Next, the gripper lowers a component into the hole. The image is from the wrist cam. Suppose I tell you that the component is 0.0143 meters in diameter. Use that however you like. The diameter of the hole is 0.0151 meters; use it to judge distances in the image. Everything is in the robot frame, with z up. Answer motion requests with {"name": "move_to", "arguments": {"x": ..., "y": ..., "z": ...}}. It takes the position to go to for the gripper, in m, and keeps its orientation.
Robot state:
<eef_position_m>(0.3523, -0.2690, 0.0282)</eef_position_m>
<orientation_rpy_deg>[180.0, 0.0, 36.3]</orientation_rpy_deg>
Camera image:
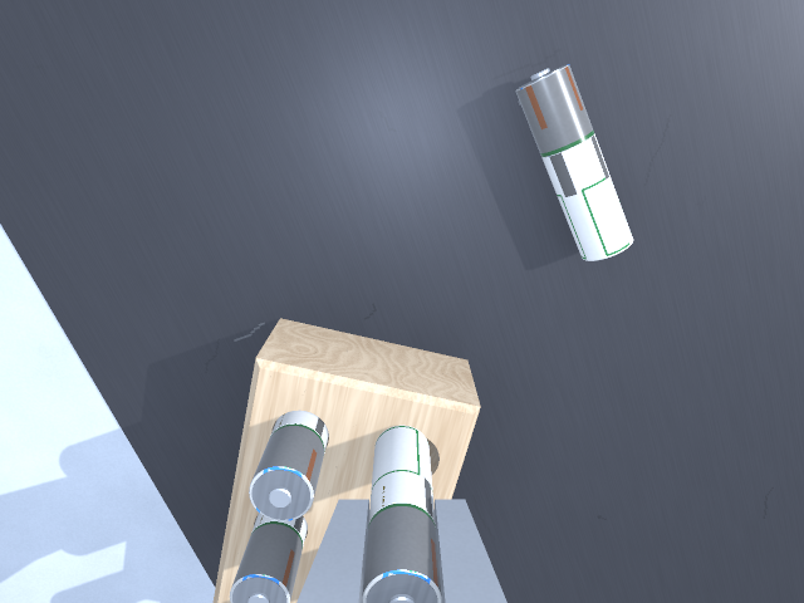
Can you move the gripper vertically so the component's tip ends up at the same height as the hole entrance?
{"name": "move_to", "arguments": {"x": 0.3523, "y": -0.2690, "z": 0.0280}}
